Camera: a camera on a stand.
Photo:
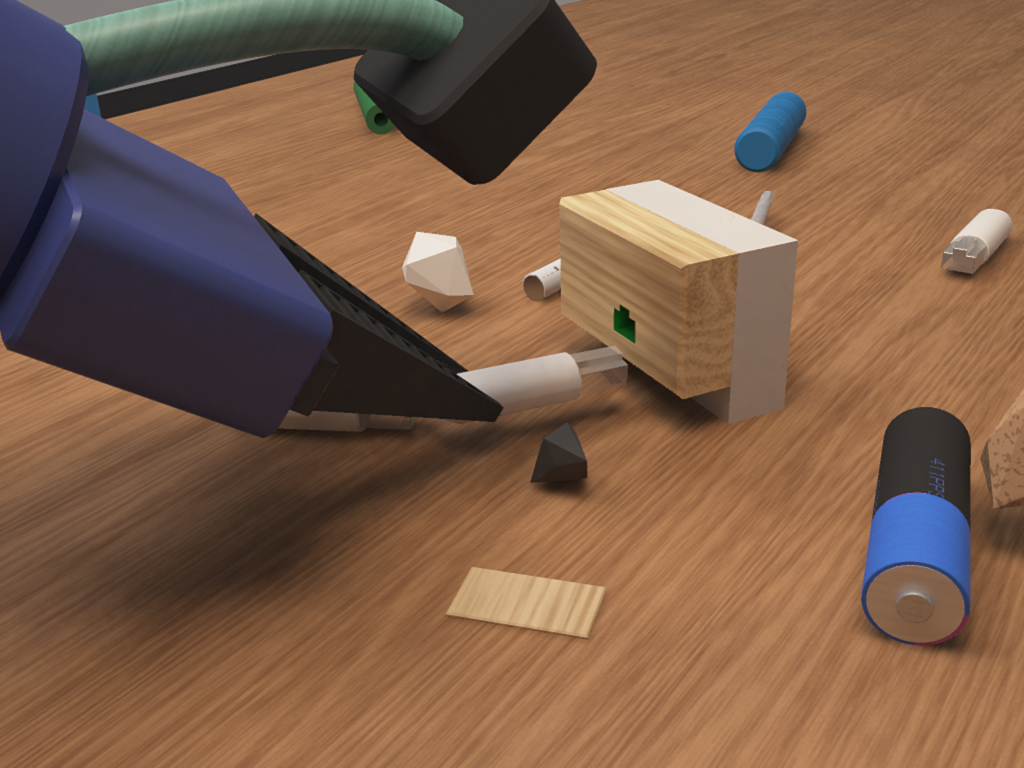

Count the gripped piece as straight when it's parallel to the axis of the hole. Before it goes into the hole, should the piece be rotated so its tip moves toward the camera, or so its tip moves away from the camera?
It should be rotated so its tip moves away from the camera.
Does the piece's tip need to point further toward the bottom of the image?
No
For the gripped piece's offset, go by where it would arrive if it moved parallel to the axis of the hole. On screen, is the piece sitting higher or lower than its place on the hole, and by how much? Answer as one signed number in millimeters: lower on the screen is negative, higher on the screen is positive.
-11.0 mm
